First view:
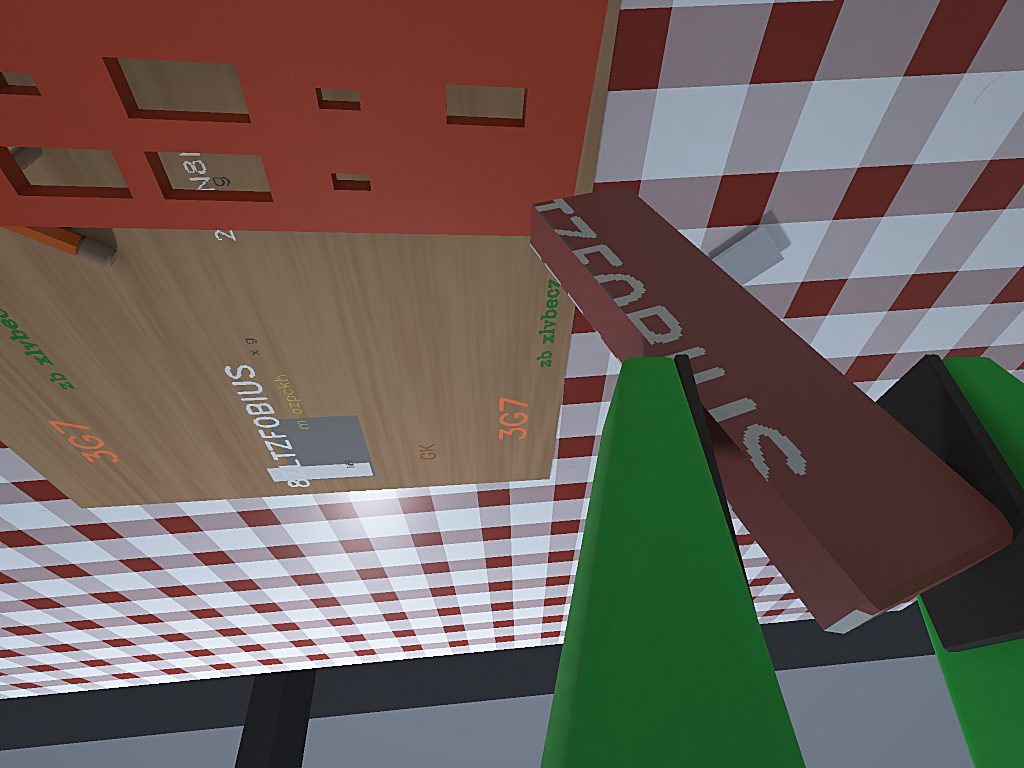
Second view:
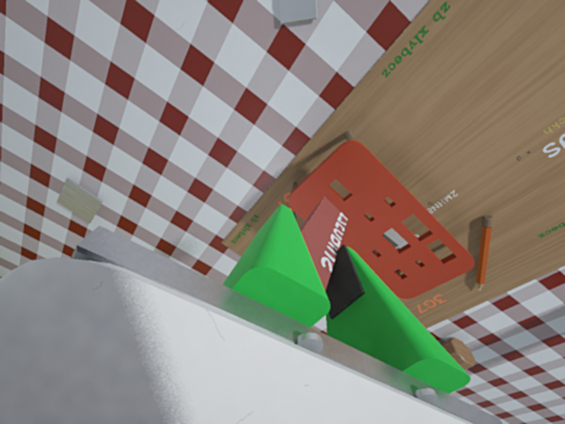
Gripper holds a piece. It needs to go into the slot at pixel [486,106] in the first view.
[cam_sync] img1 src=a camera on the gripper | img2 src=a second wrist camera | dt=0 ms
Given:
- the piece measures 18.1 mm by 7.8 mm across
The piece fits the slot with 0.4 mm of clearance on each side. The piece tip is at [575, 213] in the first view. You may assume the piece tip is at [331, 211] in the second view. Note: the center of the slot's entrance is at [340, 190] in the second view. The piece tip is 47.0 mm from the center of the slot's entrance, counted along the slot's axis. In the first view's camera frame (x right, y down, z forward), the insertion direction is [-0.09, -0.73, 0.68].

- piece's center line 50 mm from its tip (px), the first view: [770, 420]
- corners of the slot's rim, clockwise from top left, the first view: [445, 84], [528, 88], [524, 127], [446, 124]
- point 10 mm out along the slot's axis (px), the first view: [489, 123]
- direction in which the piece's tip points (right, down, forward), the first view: [-0.37, -0.69, 0.62]
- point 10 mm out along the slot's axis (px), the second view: [341, 196]
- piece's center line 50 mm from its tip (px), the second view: [311, 251]
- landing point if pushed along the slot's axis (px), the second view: [329, 178]
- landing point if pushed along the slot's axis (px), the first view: [541, 114]
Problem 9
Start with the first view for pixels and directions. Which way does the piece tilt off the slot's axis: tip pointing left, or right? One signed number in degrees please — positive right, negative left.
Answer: -16
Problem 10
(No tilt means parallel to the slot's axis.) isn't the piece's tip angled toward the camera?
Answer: yes
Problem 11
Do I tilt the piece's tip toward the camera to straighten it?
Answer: No.
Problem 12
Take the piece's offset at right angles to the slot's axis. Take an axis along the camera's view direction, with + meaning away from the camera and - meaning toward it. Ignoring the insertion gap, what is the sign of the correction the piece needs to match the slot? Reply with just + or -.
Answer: -
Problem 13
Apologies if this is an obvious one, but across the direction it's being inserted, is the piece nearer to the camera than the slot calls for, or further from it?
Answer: further
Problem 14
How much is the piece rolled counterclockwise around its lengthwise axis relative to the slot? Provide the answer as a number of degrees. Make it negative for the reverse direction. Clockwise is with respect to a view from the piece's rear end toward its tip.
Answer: 4
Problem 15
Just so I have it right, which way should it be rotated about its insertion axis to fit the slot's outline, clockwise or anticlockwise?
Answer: Clockwise
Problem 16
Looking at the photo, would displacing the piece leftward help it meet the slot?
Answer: Yes
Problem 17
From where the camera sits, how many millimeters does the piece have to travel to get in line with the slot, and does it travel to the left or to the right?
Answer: 12.1 mm, to the left
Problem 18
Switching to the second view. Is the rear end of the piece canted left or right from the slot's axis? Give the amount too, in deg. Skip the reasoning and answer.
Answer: left, 10 degrees
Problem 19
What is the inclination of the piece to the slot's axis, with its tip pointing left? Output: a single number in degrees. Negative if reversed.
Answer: -10
